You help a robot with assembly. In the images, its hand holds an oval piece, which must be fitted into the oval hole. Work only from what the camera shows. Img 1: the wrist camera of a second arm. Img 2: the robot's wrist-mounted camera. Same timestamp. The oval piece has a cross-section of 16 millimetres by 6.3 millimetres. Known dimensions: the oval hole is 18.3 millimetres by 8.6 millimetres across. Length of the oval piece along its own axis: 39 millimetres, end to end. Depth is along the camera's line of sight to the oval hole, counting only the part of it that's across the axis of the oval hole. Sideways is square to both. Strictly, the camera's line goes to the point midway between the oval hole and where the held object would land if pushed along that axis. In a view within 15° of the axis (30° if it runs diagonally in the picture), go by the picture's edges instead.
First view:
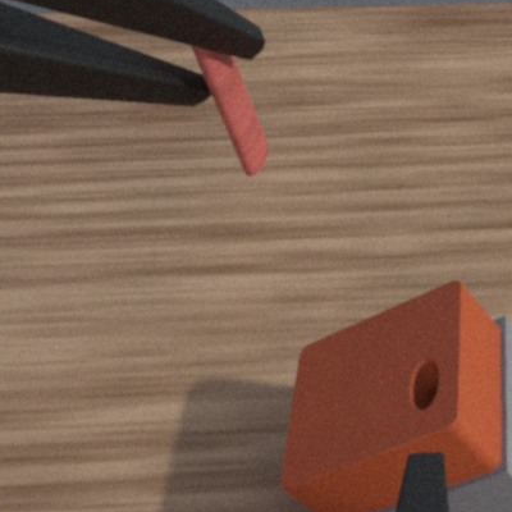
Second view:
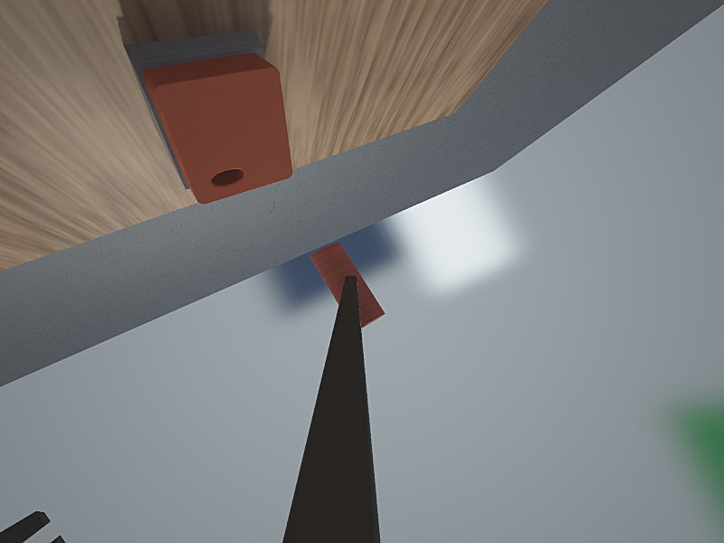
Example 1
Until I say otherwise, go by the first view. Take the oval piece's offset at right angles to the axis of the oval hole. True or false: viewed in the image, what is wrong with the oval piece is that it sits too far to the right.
True

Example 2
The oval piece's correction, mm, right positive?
-8.9 mm

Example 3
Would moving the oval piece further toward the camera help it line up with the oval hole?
Yes

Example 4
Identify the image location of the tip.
[255, 156]

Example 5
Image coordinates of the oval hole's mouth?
[424, 383]

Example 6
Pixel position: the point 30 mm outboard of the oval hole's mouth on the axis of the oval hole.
[364, 321]

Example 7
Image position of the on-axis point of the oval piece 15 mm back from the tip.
[235, 106]

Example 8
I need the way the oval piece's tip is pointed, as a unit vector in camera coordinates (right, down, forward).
[0.20, 0.64, 0.75]

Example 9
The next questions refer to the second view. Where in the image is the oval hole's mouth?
[228, 178]

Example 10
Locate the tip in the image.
[325, 249]

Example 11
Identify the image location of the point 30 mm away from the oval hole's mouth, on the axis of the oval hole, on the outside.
[248, 206]

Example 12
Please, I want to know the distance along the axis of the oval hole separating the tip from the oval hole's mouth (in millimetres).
78.4

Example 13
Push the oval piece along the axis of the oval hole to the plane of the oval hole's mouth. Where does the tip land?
[258, 168]

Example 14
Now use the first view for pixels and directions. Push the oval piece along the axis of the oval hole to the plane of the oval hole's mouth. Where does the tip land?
[425, 340]
